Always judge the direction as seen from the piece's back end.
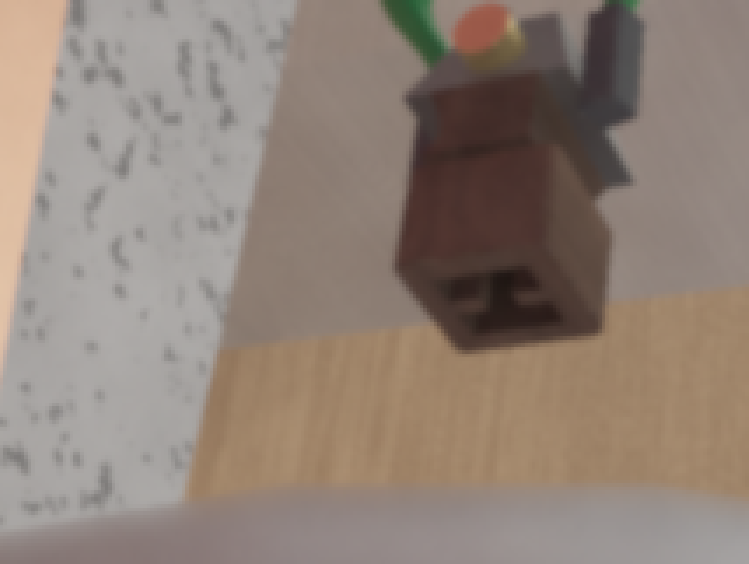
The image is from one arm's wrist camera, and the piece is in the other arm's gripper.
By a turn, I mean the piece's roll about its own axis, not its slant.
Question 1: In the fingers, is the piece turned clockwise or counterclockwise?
Counterclockwise
